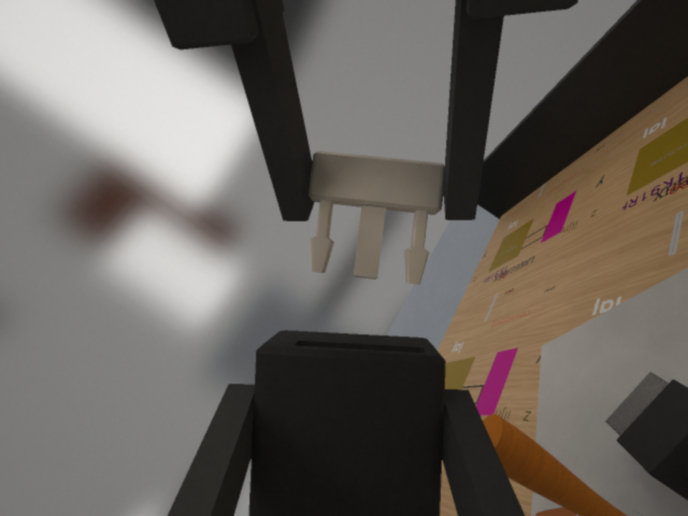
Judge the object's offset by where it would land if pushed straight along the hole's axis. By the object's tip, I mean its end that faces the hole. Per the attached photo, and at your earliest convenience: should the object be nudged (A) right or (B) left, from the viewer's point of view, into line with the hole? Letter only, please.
B
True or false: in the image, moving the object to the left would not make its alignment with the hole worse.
True
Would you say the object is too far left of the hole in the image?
No
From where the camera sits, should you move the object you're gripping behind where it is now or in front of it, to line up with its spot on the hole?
In front
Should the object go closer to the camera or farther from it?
Closer
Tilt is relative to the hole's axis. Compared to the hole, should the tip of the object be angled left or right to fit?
Right.
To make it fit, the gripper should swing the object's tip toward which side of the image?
Right
